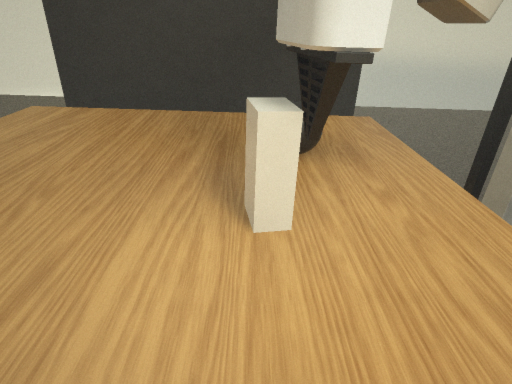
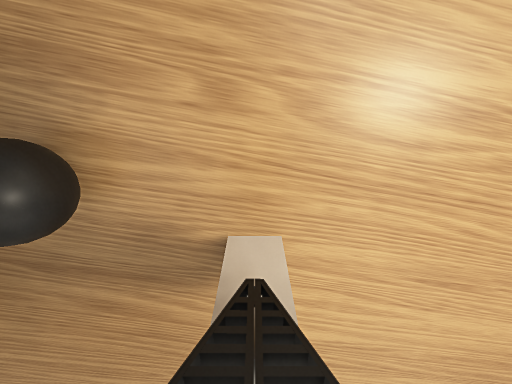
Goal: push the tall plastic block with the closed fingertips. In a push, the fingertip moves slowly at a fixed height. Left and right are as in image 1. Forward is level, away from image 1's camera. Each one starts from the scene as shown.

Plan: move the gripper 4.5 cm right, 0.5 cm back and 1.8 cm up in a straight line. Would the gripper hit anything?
No.

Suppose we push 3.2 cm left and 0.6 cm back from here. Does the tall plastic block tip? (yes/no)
yes

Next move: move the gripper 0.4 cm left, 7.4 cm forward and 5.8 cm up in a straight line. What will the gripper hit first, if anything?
Nothing

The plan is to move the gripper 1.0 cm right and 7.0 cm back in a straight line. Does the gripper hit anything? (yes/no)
no
